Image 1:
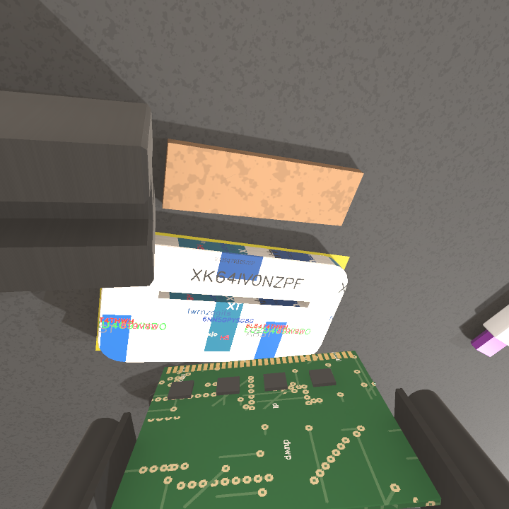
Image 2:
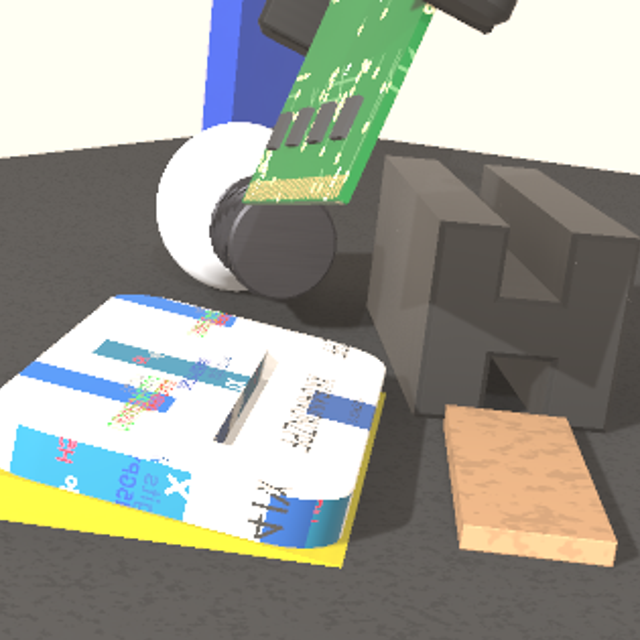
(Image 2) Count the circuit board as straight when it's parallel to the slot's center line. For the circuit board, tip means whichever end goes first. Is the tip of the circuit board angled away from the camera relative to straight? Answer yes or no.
no
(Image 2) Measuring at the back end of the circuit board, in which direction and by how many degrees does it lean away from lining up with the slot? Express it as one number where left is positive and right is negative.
-10.9°
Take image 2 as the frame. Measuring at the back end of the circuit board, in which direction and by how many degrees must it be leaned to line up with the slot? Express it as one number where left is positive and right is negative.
+10.9°
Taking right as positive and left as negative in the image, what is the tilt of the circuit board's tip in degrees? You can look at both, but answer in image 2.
-10.9°
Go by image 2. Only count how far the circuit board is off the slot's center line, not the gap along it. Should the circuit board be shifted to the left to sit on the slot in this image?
No
